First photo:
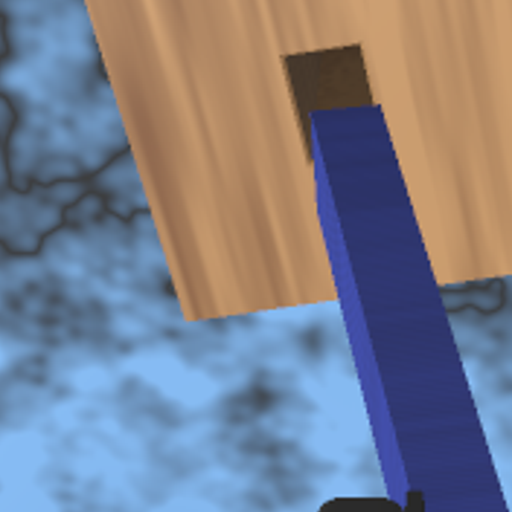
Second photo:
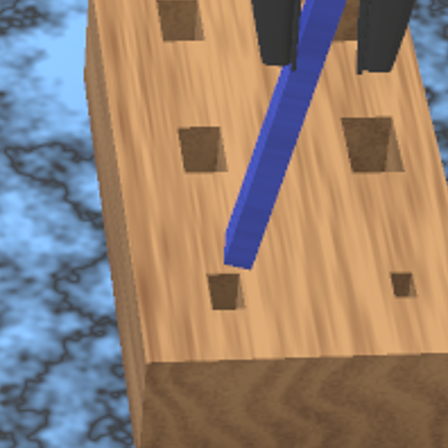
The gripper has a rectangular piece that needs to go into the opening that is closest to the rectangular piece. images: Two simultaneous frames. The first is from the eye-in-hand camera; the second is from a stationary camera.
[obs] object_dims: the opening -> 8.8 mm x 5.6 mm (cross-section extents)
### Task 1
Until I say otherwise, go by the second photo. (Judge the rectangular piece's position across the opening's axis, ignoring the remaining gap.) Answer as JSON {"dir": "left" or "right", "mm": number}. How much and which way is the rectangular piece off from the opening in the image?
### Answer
{"dir": "right", "mm": 1.3}
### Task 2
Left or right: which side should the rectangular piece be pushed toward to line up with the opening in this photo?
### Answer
left
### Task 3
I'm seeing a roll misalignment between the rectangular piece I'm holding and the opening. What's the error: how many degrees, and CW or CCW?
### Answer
9° CW
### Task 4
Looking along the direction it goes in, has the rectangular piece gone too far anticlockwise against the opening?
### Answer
No
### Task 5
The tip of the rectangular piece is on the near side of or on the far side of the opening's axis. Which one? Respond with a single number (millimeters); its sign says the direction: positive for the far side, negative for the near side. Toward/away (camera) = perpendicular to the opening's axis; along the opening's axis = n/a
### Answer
+0.7
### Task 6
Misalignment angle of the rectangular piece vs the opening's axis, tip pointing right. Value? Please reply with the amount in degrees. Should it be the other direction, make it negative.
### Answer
-10
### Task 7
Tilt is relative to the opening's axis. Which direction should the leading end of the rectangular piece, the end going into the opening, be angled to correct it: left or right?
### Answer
right
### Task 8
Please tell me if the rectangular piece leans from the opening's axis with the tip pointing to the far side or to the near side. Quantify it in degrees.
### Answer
1° to the near side
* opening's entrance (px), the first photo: (334, 105)
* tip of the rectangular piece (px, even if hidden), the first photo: (347, 155)
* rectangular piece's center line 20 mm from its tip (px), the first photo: (389, 306)
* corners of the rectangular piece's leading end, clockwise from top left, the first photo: (317, 113), (371, 108), (376, 196), (323, 201)
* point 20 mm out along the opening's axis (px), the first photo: (321, 252)
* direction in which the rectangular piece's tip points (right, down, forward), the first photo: [-0.19, -0.64, 0.75]
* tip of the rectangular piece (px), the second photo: (237, 253)
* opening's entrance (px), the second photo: (226, 290)
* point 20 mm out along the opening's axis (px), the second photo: (234, 206)
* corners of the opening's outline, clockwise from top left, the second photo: (207, 273), (239, 272), (245, 307), (213, 308)
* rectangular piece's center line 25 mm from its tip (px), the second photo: (274, 147)
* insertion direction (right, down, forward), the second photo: [-0.03, 0.73, 0.68]
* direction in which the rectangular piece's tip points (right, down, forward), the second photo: [-0.20, 0.72, 0.67]
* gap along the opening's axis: 8.4 mm
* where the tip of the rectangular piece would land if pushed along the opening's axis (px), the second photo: (234, 288)
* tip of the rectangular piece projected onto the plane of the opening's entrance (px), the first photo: (351, 97)
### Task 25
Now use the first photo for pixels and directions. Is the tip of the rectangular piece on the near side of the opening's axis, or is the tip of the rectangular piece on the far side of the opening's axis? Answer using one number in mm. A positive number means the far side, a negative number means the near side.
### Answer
-0.8
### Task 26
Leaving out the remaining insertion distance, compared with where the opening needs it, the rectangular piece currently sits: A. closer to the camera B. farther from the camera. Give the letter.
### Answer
A
